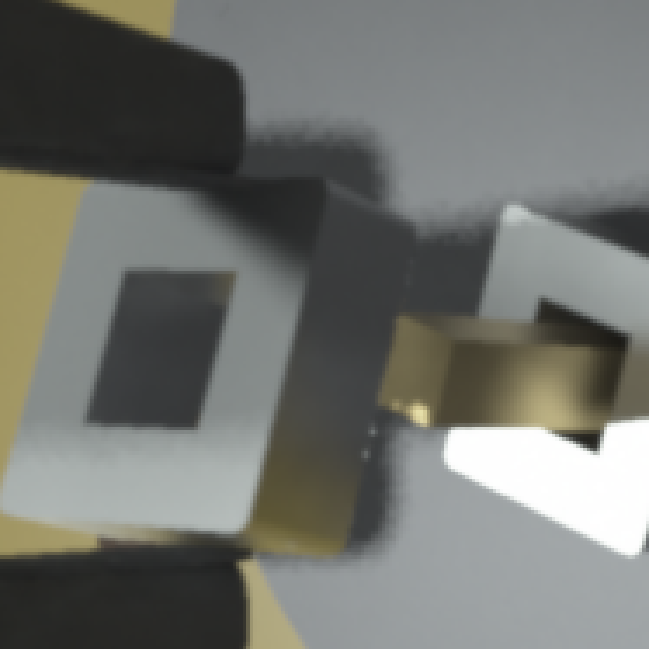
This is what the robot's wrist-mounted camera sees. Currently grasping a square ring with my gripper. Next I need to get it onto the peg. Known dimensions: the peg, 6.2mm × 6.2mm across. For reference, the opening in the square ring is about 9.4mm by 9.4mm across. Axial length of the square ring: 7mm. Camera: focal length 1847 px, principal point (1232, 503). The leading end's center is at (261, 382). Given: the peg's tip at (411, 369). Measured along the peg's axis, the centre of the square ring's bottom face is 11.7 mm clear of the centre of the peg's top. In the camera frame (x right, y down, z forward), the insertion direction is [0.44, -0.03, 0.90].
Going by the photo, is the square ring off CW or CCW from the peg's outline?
It's off 17° CCW.

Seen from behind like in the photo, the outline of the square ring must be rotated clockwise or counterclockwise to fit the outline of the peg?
clockwise

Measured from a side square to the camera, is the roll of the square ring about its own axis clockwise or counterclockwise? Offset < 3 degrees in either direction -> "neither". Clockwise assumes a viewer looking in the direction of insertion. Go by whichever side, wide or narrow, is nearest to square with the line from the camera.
Counterclockwise

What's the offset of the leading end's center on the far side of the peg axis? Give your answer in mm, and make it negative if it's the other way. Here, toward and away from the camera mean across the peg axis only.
-1

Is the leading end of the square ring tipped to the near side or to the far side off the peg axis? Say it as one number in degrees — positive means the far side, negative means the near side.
3

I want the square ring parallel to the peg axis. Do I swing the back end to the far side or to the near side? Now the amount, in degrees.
Far side, 3 degrees

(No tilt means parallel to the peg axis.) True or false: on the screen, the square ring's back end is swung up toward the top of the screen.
True

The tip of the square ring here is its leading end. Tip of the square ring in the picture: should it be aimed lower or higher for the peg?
higher
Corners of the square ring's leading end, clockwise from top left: (184, 223), (425, 221), (346, 559), (103, 538)
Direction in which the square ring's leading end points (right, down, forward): [0.37, 0.23, 0.90]
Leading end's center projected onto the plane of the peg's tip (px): (423, 388)
